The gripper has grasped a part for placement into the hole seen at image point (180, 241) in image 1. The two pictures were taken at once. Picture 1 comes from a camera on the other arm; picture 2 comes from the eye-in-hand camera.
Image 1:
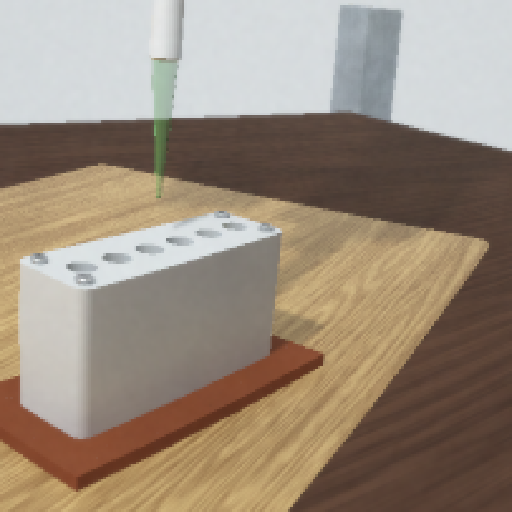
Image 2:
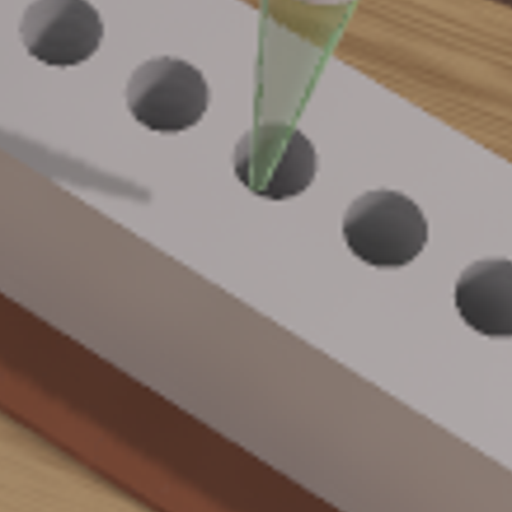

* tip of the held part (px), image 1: (159, 197)
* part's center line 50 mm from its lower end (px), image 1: (165, 52)
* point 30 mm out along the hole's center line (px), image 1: (186, 155)
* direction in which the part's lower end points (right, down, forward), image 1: [-0.06, 0.99, 0.09]
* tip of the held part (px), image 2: (257, 184)
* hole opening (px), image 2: (275, 160)
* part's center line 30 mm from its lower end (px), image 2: (293, 52)
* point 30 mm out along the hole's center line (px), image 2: (323, 29)
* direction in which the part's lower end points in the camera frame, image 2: [0.00, 0.23, 0.97]
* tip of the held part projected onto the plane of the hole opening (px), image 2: (240, 232)
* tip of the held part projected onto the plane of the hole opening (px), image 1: (156, 234)
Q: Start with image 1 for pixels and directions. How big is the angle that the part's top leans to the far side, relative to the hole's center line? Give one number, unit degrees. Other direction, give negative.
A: 3
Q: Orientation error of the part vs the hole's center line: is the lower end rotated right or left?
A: right
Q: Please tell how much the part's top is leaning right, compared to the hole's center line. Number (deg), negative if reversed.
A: -2
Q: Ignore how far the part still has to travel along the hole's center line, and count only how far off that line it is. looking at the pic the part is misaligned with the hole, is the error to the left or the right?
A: to the left
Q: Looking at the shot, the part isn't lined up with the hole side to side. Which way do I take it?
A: Right
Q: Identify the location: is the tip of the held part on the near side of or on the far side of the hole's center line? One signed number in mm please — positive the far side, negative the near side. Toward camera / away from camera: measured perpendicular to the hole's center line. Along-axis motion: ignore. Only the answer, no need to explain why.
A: 5.6
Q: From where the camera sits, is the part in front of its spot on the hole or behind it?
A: behind
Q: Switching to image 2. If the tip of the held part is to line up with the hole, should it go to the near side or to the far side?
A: far side
